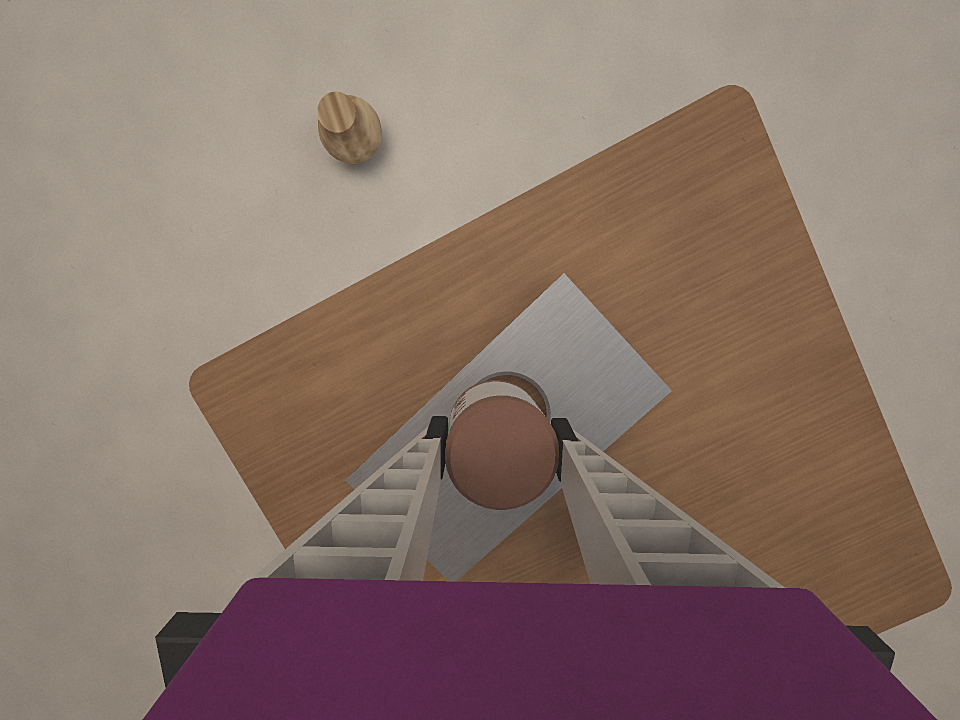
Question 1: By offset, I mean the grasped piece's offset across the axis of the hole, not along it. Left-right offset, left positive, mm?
7.2 mm
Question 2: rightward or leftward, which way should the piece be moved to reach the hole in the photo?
rightward
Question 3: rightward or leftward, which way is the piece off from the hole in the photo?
leftward
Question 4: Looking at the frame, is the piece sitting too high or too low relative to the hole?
Too high
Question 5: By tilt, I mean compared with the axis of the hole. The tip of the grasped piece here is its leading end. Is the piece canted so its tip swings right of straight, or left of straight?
Left
